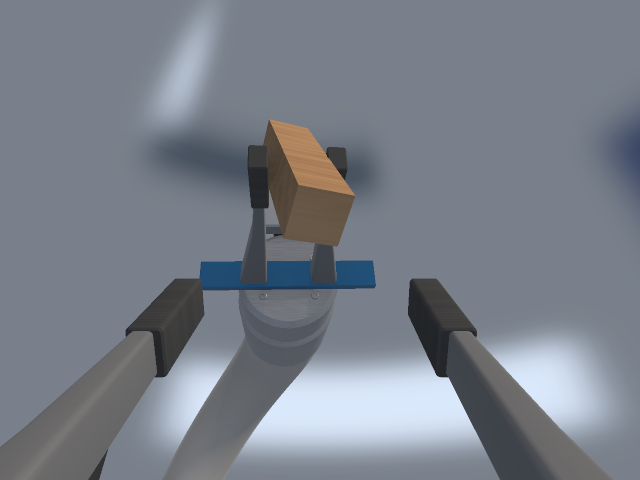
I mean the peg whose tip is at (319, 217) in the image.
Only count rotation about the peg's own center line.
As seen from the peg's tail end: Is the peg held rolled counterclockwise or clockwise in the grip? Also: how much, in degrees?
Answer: 13.4 deg counterclockwise
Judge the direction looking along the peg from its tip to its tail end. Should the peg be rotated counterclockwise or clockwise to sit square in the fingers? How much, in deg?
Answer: 13.4 deg counterclockwise
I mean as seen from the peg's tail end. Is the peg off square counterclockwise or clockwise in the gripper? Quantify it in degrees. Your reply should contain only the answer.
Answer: 13.4 deg counterclockwise
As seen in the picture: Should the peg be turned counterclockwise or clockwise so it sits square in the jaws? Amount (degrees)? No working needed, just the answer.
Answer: 13.4 deg counterclockwise
